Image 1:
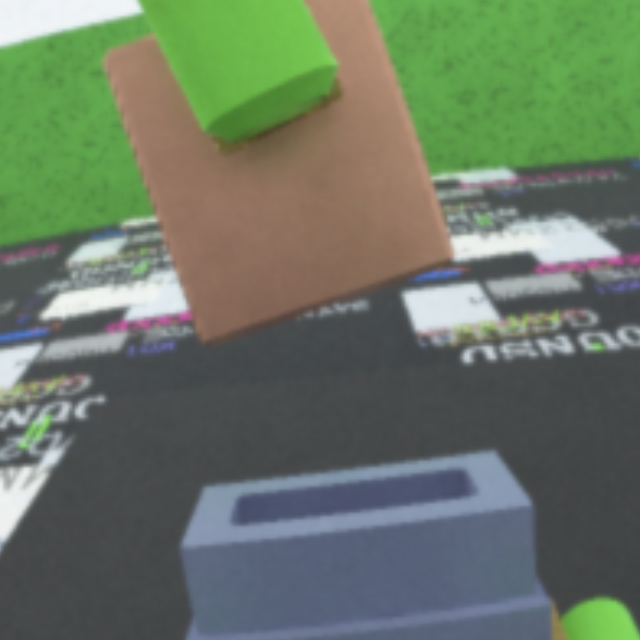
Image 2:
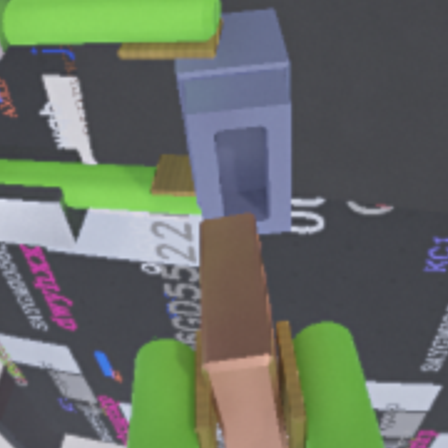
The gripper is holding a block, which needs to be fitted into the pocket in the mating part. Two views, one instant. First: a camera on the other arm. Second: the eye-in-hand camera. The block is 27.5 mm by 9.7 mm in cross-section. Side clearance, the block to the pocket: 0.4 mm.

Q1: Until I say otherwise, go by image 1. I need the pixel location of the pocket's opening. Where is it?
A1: (353, 496)

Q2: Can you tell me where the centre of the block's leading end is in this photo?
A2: (328, 302)

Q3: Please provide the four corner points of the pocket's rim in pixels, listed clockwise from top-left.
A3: (237, 495), (465, 467), (481, 495), (228, 526)

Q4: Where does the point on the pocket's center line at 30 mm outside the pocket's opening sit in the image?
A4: (319, 235)

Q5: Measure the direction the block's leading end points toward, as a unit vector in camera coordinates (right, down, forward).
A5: [0.32, 0.93, 0.19]

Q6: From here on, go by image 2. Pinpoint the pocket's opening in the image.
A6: (244, 179)

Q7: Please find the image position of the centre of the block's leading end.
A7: (237, 270)

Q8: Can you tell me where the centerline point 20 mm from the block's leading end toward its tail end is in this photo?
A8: (244, 356)

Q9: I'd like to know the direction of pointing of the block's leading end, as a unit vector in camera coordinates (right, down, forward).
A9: [0.00, -0.53, 0.85]

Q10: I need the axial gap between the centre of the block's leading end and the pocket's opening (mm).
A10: 23

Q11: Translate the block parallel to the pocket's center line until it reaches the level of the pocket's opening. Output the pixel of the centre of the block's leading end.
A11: (228, 180)

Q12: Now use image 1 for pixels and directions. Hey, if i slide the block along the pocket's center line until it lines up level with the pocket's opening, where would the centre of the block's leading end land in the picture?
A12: (353, 506)

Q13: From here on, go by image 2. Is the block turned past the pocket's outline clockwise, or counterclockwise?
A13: counterclockwise

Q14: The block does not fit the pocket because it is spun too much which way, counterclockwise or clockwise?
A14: counterclockwise

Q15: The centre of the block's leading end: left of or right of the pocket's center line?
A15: left

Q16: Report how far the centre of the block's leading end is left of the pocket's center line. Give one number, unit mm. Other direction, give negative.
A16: 3

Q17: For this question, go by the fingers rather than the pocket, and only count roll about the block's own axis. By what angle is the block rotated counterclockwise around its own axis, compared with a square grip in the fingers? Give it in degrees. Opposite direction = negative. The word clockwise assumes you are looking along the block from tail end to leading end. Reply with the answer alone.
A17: 4

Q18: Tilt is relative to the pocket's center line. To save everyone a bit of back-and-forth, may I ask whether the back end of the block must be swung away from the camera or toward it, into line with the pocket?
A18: Away

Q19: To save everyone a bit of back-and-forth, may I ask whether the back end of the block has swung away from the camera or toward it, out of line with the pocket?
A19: Toward

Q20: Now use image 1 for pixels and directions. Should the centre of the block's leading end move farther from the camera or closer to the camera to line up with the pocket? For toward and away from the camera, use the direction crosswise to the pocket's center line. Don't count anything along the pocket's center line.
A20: farther

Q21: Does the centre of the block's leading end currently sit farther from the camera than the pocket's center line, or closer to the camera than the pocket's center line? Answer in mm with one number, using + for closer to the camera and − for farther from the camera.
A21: 3
